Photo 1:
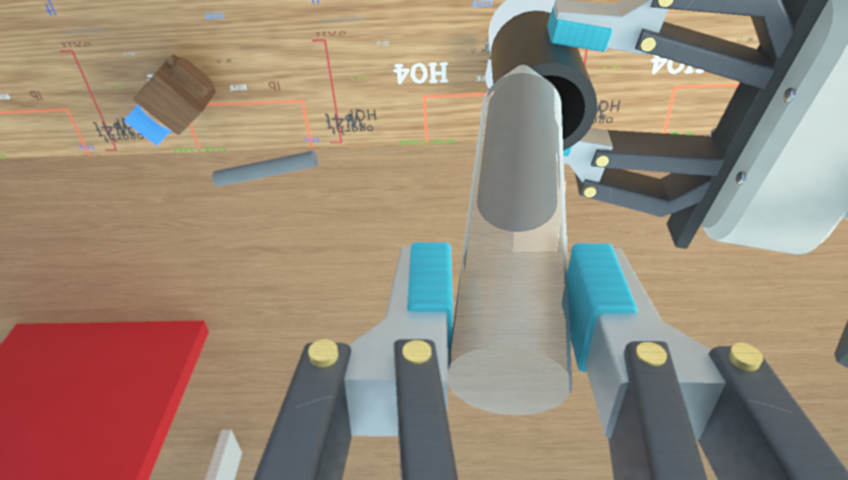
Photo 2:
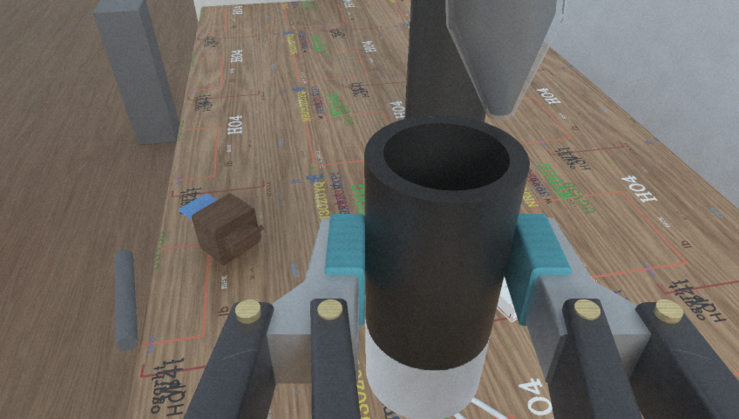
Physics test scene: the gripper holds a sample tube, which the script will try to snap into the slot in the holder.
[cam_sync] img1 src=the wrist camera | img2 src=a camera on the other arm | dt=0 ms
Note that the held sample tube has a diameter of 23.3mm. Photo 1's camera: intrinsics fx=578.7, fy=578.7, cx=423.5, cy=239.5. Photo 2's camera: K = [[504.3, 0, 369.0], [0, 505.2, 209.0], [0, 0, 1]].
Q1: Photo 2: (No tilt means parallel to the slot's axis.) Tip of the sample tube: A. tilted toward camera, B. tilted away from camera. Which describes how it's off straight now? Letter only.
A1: A
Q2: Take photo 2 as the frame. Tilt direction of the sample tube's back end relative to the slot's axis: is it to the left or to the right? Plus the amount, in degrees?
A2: Left, 7.2 degrees
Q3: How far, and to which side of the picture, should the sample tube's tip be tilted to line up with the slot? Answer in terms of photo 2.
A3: 7.2° to the left
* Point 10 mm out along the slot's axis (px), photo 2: (450, 111)
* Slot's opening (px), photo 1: (545, 111)
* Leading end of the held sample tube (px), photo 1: (522, 73)
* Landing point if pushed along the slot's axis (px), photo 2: (498, 126)
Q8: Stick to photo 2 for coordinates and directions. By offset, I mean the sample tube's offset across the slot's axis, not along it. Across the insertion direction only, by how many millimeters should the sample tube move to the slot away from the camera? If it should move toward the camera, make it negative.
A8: -14.5 mm
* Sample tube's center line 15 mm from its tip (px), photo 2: (502, 48)
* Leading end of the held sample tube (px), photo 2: (500, 114)
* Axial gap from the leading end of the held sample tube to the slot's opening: 3.1 mm
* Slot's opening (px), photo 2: (445, 153)
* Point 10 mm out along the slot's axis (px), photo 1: (548, 125)
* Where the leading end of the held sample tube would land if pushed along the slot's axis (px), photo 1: (522, 69)
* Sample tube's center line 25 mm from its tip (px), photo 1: (520, 115)
